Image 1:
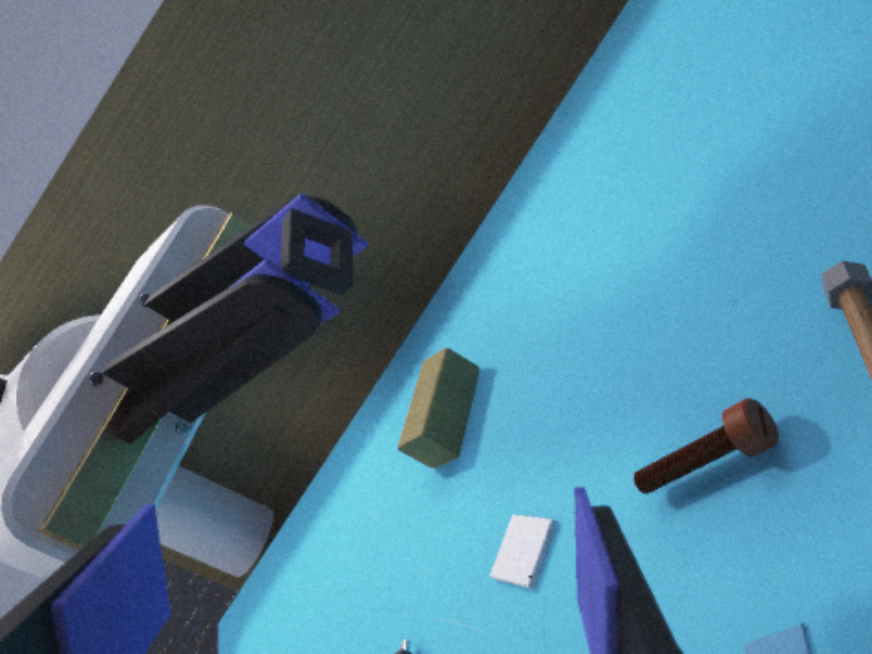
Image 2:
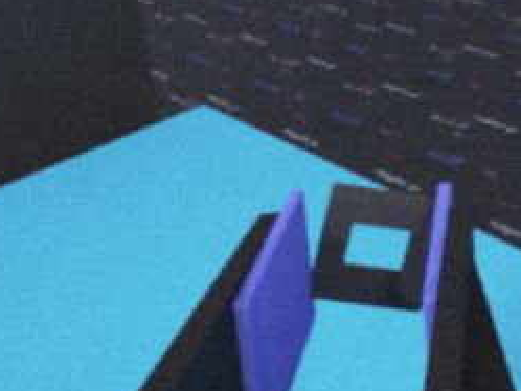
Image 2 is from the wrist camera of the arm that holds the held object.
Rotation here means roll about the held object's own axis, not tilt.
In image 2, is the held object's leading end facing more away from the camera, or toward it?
away
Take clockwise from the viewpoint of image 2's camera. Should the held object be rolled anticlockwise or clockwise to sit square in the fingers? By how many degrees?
anticlockwise, 18°
